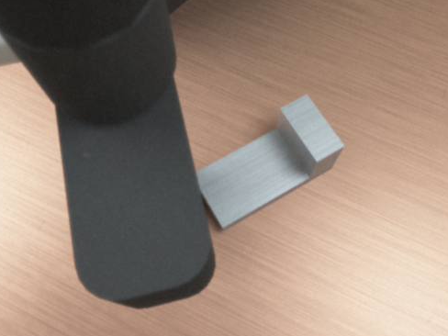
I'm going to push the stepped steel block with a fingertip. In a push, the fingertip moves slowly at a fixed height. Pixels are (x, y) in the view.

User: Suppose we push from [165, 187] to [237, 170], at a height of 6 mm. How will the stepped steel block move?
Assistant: It slides along with almost no turn.
